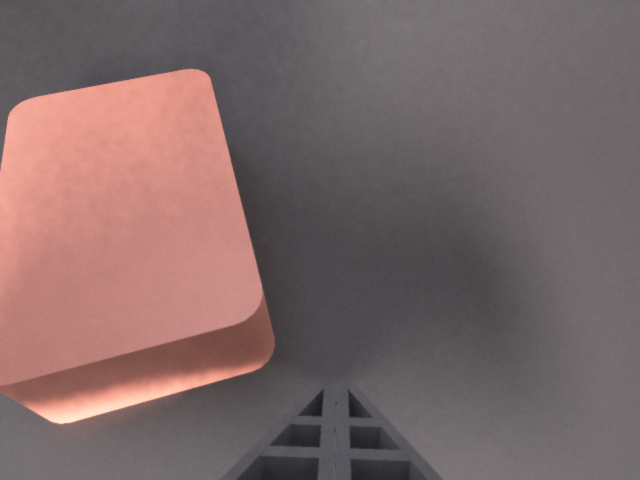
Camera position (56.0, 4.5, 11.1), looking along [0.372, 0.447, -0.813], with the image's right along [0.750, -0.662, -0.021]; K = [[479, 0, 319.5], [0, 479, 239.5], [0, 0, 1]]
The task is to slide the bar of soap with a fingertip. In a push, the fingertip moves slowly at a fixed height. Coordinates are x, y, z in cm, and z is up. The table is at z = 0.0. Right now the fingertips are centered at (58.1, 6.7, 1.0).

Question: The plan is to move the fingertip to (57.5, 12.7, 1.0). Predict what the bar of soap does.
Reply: It slides along with almost no turn.
